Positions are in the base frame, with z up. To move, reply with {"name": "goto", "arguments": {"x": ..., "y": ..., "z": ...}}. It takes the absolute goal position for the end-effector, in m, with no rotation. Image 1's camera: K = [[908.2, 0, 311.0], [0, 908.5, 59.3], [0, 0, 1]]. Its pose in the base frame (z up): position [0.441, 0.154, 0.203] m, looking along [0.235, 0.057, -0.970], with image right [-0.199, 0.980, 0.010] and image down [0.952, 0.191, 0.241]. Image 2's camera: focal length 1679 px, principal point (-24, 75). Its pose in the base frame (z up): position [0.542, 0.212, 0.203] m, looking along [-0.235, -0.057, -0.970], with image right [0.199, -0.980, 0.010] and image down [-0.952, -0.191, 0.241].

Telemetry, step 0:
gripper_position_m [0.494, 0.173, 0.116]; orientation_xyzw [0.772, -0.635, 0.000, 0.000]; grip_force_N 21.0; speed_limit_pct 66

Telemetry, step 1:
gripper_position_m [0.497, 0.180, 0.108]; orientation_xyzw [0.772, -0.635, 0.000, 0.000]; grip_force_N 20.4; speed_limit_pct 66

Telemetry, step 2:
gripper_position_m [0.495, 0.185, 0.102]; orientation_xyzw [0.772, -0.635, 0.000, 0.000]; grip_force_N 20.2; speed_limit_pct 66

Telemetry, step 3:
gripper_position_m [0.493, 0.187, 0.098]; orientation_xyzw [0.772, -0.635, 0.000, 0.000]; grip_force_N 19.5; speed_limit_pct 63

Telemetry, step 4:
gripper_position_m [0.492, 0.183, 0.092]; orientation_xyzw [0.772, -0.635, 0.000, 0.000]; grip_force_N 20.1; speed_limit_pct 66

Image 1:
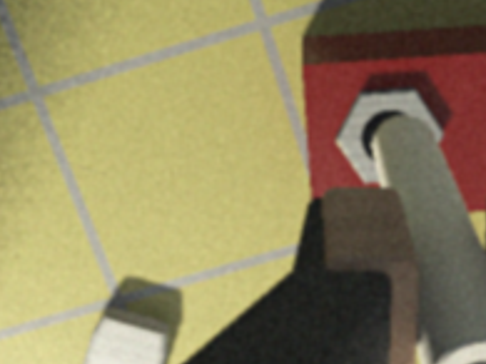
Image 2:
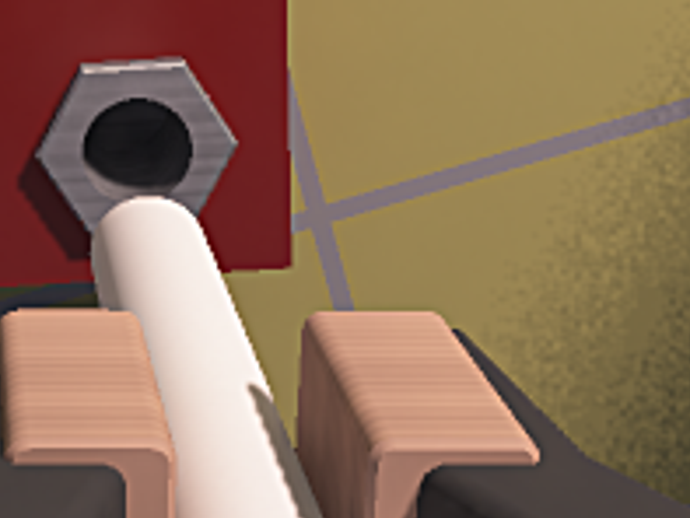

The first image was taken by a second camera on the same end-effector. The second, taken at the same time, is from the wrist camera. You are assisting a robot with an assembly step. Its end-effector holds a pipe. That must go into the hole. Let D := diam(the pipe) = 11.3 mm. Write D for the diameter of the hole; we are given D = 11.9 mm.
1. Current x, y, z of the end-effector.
[0.492, 0.183, 0.092]

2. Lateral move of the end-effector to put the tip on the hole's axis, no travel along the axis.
{"name": "goto", "arguments": {"x": 0.497, "y": 0.183, "z": 0.092}}

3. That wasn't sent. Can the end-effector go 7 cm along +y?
{"name": "goto", "arguments": {"x": 0.492, "y": 0.253, "z": 0.092}}

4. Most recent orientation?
[0.772, -0.635, 0.000, 0.000]

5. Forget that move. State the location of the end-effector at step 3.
[0.493, 0.187, 0.098]
